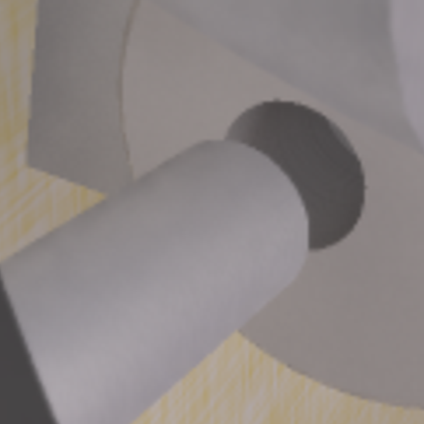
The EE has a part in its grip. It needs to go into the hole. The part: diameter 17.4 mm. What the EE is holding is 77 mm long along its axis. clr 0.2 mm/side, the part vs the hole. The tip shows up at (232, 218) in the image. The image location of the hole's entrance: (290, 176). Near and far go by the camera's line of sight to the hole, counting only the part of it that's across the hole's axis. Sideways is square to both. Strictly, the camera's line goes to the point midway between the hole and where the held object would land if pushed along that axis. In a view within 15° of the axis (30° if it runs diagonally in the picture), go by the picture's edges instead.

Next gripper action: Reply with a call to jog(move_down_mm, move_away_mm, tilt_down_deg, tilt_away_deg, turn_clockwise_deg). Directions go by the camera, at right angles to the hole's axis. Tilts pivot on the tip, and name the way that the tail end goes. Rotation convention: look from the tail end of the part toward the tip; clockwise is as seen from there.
jog(0.0, 0.1, 0, 0, 0)

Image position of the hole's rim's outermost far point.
(238, 214)

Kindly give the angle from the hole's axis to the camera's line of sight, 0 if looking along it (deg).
31

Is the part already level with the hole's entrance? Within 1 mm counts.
no

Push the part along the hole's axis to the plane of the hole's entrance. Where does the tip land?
(290, 175)

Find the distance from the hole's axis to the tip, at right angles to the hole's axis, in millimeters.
0.1
